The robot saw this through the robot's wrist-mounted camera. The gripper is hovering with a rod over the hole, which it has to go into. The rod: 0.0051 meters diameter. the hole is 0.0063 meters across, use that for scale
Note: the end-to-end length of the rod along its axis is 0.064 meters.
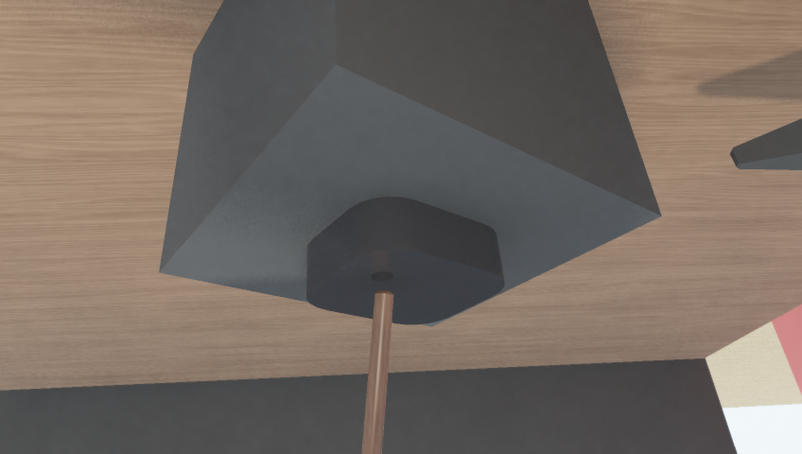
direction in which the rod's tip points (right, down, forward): [0.07, -0.97, 0.22]
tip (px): (384, 291)
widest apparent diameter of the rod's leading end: 13 px
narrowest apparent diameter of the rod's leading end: 1 px
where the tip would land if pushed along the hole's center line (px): (384, 282)
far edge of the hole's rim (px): (382, 281)
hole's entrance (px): (382, 276)
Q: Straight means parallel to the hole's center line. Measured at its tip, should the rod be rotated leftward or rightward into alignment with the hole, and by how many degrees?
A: Leftward, 7.8°
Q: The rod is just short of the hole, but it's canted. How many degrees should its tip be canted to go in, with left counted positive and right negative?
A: +7.8°
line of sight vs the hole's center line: 65.7 deg
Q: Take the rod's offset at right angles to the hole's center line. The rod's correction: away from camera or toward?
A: Toward the camera.
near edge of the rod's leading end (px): (384, 290)
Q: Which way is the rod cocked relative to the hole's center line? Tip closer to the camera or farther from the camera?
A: closer
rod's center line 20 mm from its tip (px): (378, 368)
